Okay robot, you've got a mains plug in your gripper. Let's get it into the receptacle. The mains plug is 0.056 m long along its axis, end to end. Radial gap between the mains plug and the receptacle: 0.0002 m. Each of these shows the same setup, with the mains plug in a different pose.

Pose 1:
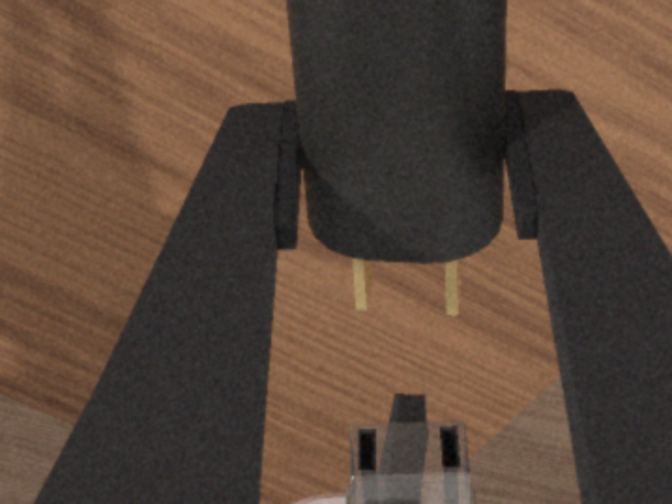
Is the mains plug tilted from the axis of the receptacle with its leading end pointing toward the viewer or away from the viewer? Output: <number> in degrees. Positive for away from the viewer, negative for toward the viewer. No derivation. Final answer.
-3
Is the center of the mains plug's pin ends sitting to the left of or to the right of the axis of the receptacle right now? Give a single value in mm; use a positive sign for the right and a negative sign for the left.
+1.1
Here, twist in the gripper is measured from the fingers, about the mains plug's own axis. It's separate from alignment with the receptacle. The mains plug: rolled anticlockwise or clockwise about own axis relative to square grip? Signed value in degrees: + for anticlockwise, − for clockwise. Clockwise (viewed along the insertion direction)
-8
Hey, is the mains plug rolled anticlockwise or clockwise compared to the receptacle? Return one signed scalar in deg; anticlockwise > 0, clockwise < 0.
-8

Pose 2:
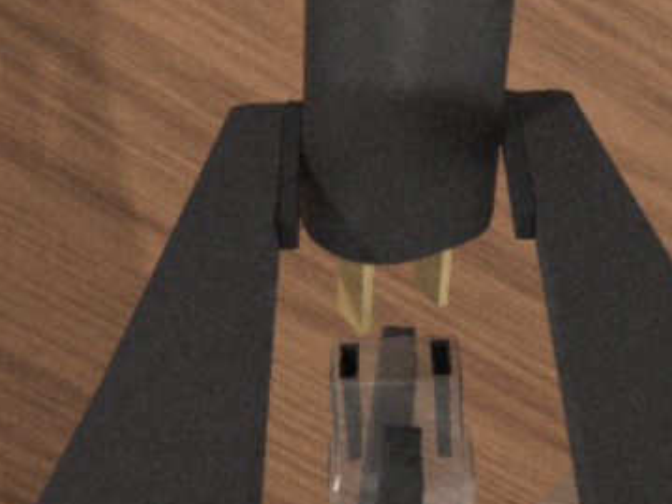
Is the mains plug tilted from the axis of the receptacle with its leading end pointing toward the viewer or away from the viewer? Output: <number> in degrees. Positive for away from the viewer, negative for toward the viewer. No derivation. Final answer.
0
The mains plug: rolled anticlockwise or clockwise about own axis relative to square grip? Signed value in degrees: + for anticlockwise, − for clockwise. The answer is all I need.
+32
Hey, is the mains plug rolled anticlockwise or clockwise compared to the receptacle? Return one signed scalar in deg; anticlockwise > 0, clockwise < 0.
+32

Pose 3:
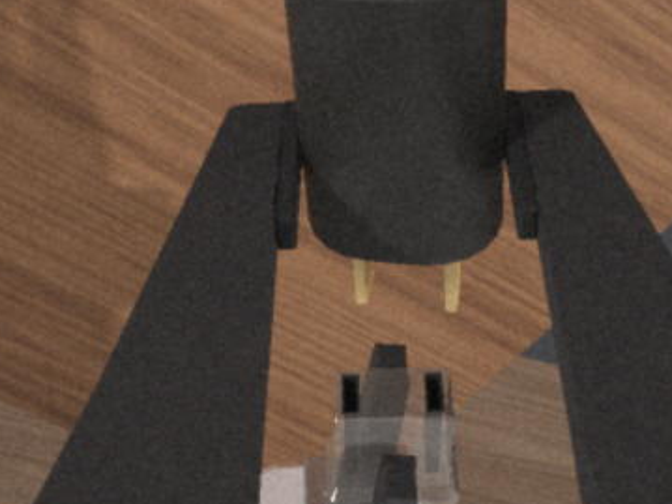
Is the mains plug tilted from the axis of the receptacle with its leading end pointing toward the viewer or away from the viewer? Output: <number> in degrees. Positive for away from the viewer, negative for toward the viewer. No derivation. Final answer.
0
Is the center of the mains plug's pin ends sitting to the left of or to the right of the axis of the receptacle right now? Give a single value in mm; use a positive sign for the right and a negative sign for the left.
+2.0
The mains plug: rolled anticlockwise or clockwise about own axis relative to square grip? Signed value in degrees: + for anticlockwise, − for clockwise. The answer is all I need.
-10
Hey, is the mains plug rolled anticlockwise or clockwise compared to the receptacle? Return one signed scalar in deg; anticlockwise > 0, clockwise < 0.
-12

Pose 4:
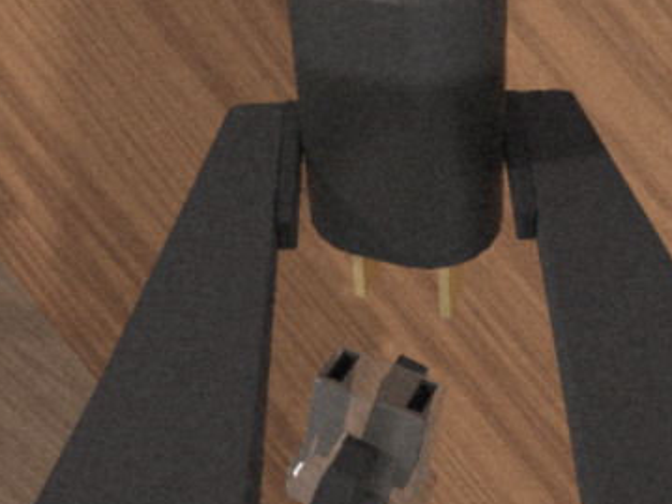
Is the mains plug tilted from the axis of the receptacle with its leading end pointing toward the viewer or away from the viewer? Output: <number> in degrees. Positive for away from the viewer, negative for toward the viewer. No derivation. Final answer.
+12
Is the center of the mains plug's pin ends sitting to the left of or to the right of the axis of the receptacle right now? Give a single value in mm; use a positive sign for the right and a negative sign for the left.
+1.3
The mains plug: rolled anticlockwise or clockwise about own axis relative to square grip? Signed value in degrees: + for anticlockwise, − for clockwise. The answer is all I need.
-21
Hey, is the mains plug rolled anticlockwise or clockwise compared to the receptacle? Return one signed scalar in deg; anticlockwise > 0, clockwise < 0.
+1

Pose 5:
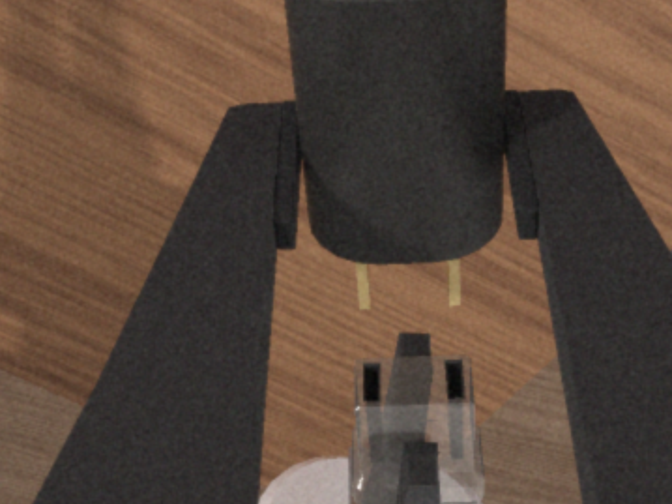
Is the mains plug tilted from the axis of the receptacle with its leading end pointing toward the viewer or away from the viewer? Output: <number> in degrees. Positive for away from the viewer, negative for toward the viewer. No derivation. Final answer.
0
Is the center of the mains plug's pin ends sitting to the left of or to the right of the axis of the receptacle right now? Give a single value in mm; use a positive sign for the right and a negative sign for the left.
0.0
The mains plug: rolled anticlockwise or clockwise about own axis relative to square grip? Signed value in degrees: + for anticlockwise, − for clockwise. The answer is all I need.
0
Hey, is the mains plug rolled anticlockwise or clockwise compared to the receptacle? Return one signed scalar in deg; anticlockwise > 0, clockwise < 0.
0

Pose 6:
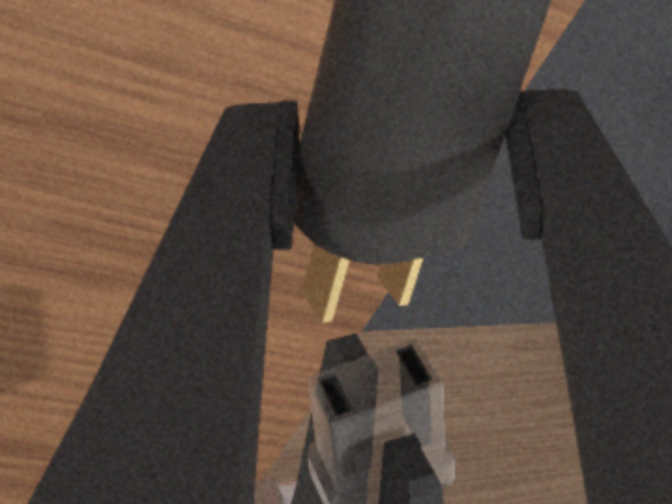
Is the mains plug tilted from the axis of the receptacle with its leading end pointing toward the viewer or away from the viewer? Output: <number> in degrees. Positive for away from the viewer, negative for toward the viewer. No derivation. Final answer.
-5
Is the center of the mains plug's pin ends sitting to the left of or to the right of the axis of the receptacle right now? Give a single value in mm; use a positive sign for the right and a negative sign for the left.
-2.0
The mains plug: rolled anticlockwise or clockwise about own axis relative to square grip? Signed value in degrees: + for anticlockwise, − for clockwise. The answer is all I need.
+31
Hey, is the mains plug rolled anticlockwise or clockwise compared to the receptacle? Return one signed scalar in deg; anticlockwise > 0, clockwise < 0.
+7

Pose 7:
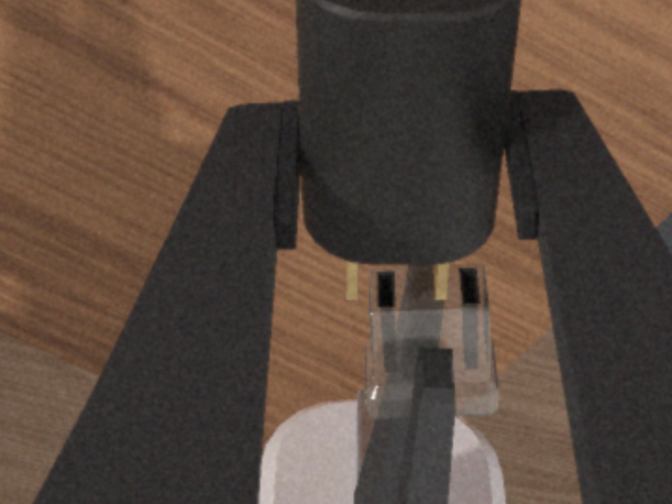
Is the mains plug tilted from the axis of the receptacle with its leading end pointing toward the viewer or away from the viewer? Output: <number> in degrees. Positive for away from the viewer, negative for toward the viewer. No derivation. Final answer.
+4
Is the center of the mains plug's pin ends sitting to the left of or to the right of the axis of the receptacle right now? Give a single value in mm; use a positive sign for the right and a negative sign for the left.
-4.7
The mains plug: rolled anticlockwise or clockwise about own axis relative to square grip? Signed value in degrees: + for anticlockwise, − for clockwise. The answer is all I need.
0
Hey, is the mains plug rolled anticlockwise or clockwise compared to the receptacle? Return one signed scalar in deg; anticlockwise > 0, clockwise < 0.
0

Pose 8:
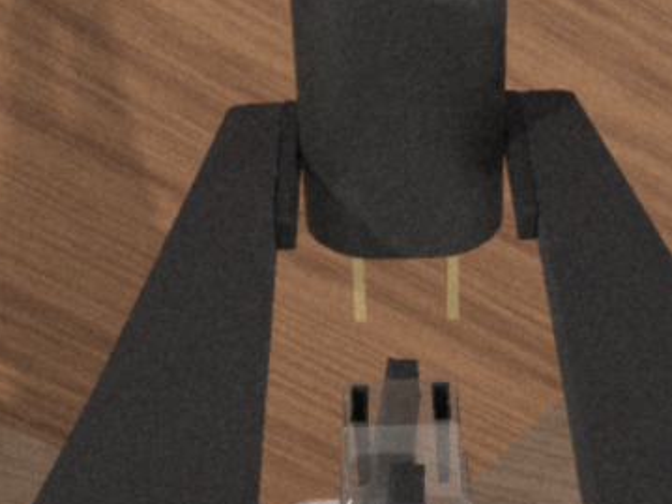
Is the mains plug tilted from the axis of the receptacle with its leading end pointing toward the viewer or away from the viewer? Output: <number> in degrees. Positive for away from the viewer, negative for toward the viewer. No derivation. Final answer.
-5
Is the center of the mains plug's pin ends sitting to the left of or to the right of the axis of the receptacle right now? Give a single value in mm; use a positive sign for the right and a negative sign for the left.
+1.6
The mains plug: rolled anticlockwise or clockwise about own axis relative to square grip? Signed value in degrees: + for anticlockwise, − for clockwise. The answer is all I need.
0
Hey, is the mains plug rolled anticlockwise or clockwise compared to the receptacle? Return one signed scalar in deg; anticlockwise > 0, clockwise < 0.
0
